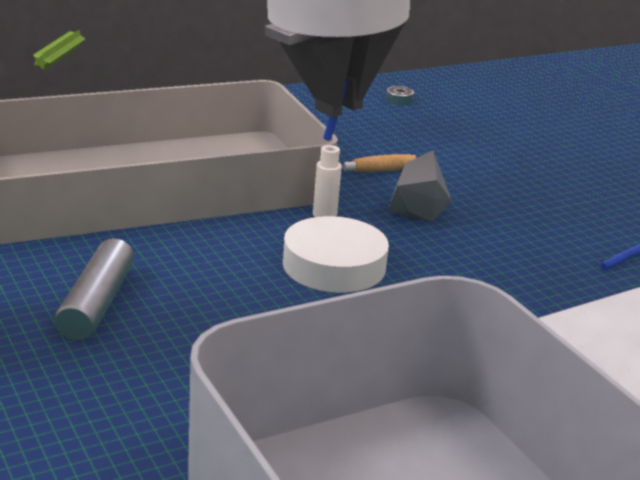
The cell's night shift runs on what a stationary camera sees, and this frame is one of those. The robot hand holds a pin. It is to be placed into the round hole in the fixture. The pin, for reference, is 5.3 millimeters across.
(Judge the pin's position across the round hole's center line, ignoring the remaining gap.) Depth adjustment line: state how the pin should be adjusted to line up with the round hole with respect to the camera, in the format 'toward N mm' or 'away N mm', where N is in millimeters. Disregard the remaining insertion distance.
toward 6 mm

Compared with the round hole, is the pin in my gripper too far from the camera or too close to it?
It's too far from the camera.

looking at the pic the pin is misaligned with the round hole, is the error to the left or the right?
to the left

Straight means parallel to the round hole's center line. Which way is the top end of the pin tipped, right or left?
It's tipped right.

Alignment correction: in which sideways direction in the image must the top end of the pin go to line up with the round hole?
Left

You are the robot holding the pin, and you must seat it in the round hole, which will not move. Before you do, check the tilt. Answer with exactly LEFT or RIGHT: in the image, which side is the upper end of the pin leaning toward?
RIGHT
